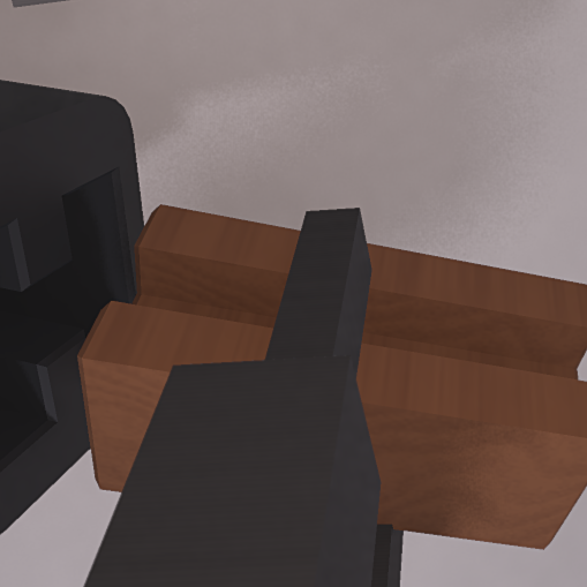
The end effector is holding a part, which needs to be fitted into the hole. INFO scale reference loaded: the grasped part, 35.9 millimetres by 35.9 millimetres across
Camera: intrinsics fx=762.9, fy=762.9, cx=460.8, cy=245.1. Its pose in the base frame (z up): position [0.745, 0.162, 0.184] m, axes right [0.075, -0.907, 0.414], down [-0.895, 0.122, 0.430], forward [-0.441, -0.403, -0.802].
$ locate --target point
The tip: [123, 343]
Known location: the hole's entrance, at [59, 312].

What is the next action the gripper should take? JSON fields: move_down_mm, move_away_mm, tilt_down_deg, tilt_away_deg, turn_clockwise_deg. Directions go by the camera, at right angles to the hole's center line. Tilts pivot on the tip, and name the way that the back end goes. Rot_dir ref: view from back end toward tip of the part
{"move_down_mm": -2.8, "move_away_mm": -8.4, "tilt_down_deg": 3, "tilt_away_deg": -18, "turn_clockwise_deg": 14}

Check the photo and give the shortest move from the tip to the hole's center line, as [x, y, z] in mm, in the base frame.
[7.4, 3.0, 3.8]

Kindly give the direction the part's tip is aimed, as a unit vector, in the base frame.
[0.15, 0.92, -0.37]

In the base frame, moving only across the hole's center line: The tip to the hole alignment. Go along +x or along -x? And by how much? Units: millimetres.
7.4 mm +x

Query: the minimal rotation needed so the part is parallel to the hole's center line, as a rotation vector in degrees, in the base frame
[-16, 6, 7]

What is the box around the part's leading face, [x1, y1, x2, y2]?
[79, 213, 155, 477]

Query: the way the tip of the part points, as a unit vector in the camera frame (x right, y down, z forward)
[-0.97, -0.19, -0.14]

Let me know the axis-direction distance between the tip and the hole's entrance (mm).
7.7

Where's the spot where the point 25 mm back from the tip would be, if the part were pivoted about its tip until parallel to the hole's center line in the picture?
[253, 372]

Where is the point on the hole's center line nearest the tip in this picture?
[100, 321]

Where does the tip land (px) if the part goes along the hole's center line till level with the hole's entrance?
[85, 335]
